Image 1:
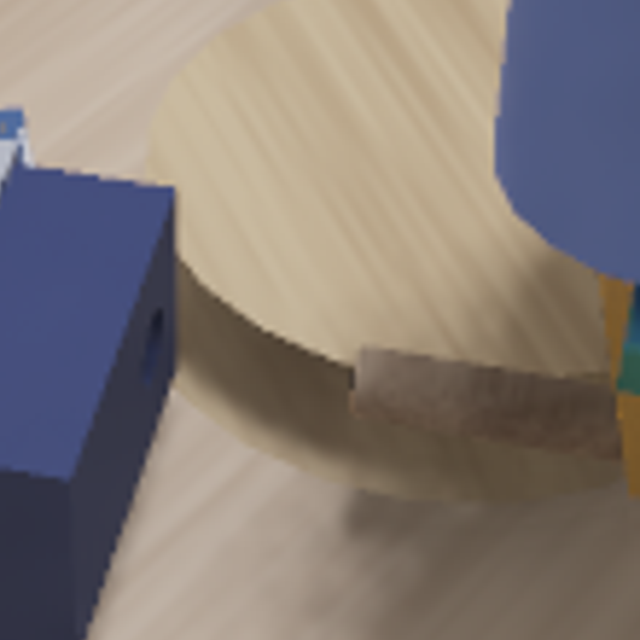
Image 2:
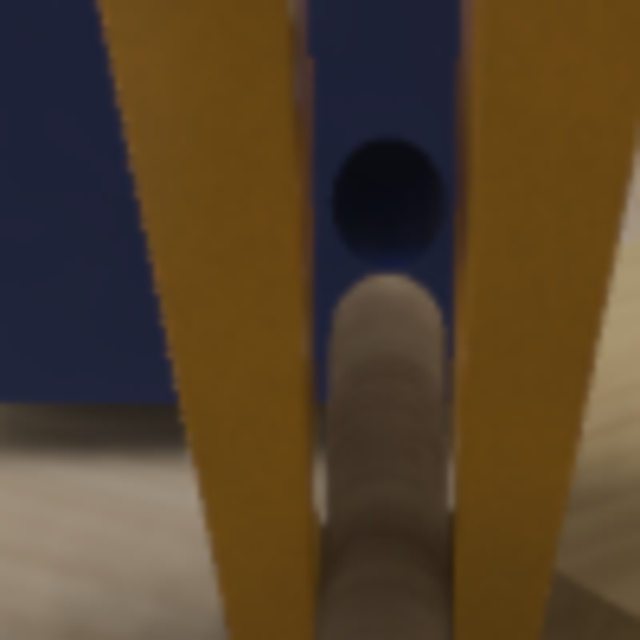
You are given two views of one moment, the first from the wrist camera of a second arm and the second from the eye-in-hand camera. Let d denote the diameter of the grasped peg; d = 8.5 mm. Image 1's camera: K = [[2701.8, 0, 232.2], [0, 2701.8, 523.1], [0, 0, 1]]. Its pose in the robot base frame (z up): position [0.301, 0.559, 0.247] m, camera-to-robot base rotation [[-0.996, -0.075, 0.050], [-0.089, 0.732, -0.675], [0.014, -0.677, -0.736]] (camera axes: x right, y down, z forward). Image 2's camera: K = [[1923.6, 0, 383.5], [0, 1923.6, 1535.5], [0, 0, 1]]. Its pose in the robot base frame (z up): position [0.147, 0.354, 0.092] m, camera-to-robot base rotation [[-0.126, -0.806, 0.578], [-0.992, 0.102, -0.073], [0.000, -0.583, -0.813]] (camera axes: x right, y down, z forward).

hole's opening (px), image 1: [152, 347]
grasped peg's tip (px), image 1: [355, 380]
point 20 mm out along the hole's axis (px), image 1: [319, 374]
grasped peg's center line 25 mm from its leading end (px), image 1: [568, 416]
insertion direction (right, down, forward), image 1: [-0.98, -0.17, 0.14]
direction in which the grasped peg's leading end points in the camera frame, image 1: [-0.98, -0.17, 0.14]
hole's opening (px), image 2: [388, 204]
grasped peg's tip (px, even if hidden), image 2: [387, 335]
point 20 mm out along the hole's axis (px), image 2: [387, 310]
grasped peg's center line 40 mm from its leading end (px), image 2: [383, 619]
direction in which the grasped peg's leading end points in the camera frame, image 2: [0.01, -0.81, 0.58]
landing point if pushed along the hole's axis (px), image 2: [388, 204]
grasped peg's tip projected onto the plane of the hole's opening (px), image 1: [152, 347]

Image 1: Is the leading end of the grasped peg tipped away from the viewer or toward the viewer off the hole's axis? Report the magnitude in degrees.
0°

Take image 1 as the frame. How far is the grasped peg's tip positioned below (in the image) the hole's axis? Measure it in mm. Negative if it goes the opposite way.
0.0
